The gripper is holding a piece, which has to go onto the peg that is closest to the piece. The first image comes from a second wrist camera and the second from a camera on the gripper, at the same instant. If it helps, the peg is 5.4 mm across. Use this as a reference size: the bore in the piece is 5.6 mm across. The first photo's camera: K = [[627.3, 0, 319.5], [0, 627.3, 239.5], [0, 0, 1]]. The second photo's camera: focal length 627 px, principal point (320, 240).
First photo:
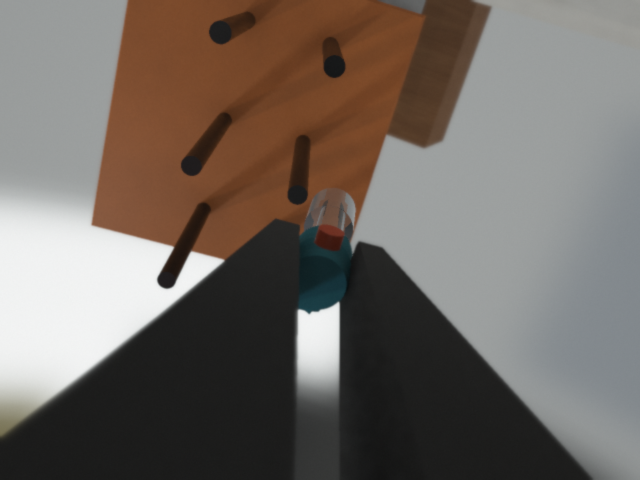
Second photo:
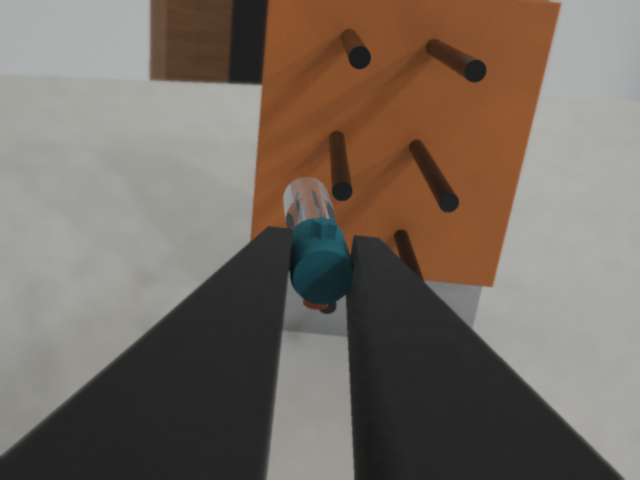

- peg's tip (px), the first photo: (297, 195)
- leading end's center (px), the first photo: (332, 209)
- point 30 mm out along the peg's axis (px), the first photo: (293, 236)
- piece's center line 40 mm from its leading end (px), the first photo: (318, 271)
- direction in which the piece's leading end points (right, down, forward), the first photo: [0.09, -0.35, 0.93]
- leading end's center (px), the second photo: (306, 198)
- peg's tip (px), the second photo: (342, 191)
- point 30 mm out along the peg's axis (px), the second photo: (346, 233)
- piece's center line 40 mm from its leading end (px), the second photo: (320, 265)
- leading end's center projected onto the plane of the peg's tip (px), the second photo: (306, 190)
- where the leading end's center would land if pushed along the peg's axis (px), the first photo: (332, 201)
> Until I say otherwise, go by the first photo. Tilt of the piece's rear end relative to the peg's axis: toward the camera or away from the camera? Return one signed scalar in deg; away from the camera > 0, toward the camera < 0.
-1.2
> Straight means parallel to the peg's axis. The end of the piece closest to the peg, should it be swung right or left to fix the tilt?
It should be swung left.
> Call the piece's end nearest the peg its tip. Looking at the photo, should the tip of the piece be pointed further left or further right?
It should be pointed further left.
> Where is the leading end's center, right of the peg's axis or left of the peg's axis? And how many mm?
right, 9.3 mm
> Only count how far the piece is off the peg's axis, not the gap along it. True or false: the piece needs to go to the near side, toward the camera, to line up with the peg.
True
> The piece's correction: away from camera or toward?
Toward the camera.
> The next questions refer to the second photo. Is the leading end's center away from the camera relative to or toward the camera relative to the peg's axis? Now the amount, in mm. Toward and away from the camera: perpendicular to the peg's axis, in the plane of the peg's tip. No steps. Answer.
toward, 0.4 mm
